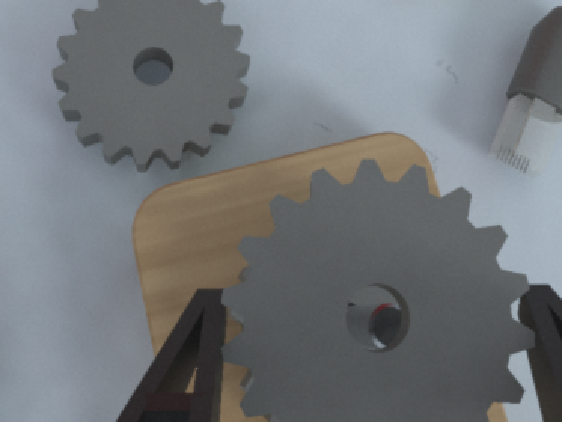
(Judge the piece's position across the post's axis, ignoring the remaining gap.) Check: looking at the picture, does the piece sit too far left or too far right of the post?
Too far left

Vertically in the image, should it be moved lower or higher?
Lower

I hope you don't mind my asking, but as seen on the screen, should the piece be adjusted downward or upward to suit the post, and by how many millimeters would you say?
Downward, 1.3 mm

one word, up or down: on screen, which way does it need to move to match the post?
down

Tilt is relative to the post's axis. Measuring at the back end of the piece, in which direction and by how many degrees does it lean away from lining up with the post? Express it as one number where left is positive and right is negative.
+8.0°

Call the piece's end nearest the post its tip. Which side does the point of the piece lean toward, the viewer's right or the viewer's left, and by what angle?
The viewer's right, 8.0°

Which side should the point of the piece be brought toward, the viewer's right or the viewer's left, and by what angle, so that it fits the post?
The viewer's left, 8.0°
